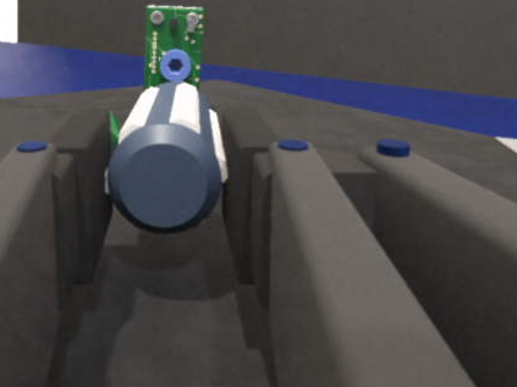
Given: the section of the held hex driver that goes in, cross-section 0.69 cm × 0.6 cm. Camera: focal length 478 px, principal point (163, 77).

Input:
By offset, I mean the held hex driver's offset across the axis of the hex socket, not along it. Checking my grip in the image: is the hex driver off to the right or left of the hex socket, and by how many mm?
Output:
Right, 2 mm
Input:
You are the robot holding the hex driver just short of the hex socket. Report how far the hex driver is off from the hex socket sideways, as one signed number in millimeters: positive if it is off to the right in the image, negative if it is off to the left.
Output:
+2 mm
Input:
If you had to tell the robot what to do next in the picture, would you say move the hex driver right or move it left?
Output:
I'd say move it left.
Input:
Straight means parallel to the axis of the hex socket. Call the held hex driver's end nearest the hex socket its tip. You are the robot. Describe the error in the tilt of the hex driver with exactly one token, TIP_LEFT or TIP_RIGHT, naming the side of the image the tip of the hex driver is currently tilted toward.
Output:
TIP_RIGHT
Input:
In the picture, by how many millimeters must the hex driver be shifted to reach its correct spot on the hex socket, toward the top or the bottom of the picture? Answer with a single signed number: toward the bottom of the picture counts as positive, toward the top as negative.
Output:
-4 mm
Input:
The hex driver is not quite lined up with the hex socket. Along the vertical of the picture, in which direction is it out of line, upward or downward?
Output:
Downward
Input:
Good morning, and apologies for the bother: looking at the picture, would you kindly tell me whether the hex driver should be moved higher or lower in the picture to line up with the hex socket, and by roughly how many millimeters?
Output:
Higher, by 4 mm
